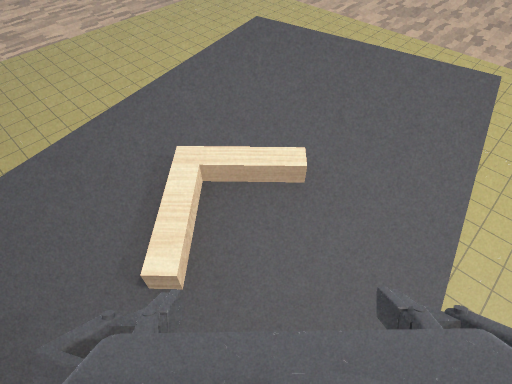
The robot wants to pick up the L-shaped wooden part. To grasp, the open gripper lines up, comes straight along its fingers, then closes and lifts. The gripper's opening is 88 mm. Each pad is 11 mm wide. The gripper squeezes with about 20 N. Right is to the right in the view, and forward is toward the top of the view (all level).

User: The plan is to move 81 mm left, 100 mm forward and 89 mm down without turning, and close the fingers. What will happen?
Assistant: It's held firmly, and lifts cleanly.

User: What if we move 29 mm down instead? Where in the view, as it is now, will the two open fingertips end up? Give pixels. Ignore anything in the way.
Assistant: (192, 325) and (360, 322)
